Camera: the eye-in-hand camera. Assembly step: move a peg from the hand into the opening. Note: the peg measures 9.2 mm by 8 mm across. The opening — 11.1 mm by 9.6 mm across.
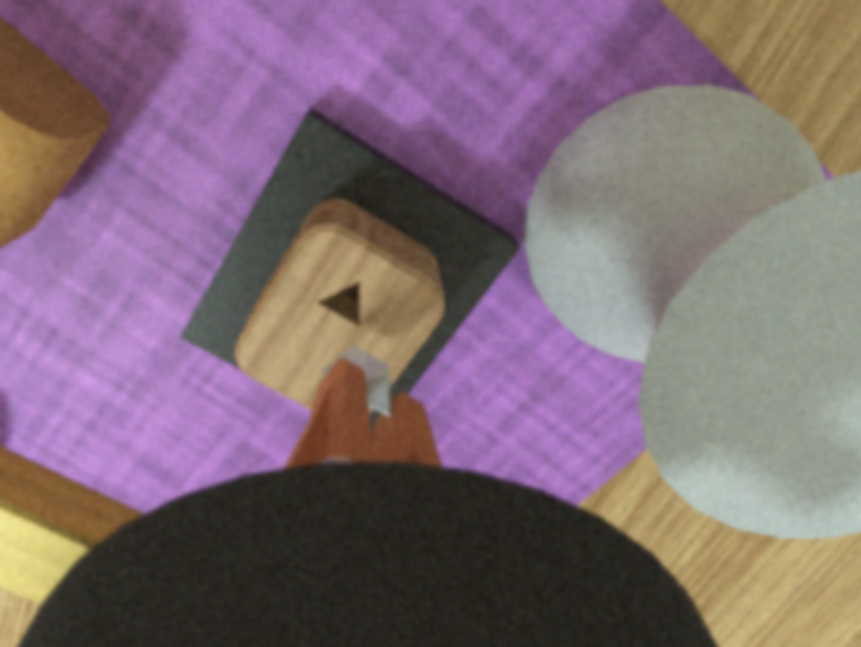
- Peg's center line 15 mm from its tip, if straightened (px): (338, 406)
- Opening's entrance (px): (345, 303)

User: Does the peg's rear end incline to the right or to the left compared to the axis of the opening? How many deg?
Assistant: Right, 13°

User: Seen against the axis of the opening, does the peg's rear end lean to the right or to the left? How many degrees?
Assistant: Right, 13°
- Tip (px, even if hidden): (343, 367)
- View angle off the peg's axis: 15°

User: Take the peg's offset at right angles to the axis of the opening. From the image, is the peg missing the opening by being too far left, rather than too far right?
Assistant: No
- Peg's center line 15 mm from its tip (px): (359, 380)
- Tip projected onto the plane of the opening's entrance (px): (346, 345)

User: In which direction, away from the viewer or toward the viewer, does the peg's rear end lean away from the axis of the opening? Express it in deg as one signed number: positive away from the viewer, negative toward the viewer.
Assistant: -22

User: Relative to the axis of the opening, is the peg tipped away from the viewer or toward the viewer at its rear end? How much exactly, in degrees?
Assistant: Toward, 22°

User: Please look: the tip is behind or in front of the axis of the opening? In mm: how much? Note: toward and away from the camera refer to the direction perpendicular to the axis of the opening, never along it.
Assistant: Behind, 10.4 mm
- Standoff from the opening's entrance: 10.1 mm
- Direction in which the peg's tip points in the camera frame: [-0.24, -0.05, 0.97]
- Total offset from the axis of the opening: 10.5 mm
